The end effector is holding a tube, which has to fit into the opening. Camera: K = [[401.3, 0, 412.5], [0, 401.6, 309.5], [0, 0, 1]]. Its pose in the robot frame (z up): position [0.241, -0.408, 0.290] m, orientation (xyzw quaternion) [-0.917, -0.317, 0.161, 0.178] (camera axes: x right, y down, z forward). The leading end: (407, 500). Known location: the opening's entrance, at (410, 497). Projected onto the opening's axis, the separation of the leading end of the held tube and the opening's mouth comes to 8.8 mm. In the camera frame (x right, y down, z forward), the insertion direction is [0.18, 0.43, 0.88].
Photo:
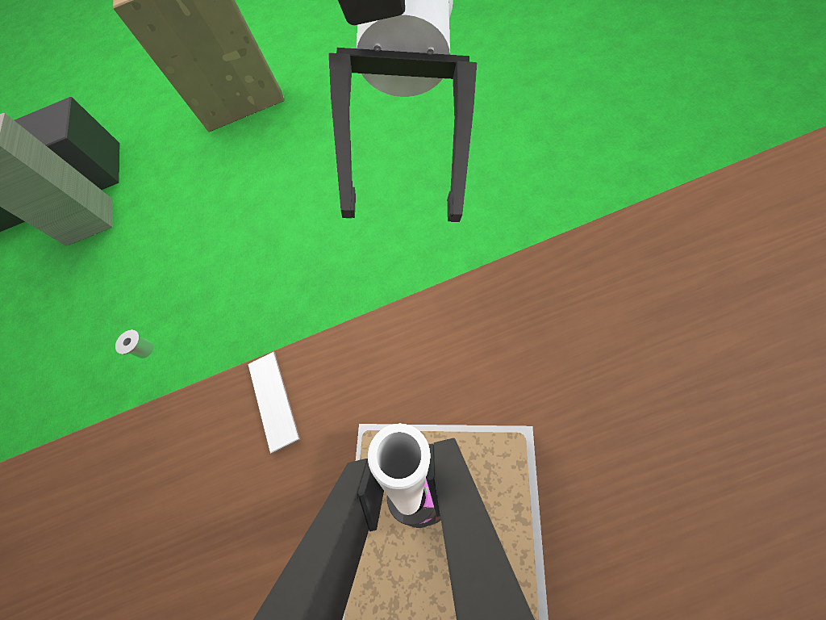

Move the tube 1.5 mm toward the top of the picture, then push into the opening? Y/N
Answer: No. Tilt the tube's tail end 10° left and 3° toward the bottom of the picture, pivoting on its leading end. Then make that move, and guide it straight in.

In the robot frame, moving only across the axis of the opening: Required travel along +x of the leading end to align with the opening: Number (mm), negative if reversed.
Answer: -1.2

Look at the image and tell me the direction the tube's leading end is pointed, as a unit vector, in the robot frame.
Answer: [-0.10, -0.16, -0.98]

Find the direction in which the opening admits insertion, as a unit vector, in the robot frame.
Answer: [0.00, 0.00, -1.00]

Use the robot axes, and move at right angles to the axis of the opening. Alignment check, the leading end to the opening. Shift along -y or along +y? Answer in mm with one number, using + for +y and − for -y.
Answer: +0.9
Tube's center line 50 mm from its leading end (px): (405, 490)
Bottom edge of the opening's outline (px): (410, 513)
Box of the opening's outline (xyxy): [396, 481, 425, 513]
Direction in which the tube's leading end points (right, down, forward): [0.00, 0.48, 0.87]
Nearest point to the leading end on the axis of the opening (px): (407, 496)
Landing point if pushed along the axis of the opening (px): (411, 500)
